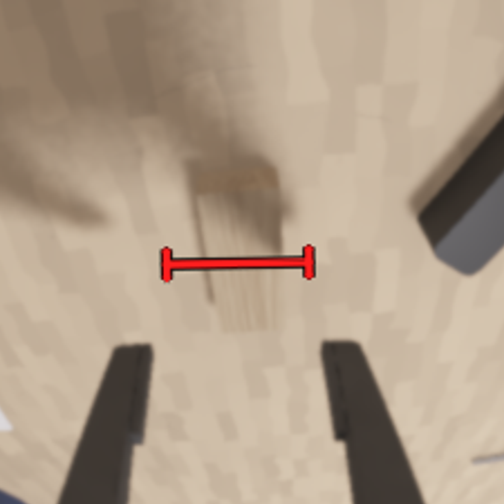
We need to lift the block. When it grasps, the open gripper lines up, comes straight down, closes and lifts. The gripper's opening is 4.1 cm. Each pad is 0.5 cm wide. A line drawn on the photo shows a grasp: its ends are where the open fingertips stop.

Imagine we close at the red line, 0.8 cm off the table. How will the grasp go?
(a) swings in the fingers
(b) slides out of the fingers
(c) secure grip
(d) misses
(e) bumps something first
c
